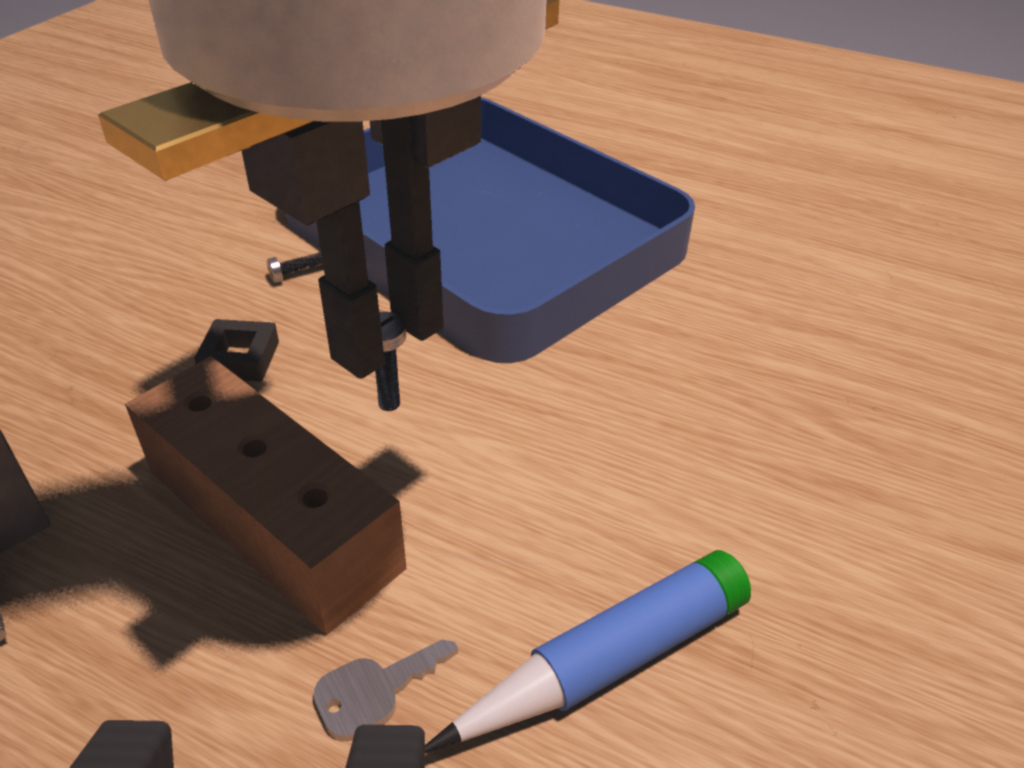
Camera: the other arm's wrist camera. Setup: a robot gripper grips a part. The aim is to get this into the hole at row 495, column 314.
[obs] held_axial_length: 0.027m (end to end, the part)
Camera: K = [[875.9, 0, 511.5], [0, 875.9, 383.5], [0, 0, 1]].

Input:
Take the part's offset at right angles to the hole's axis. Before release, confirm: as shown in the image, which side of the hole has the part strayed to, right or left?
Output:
Right
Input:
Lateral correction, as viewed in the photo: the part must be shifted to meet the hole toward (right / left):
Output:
Left
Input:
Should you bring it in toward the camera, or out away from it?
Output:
Out away from it
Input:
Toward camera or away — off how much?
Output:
6 mm toward the camera.
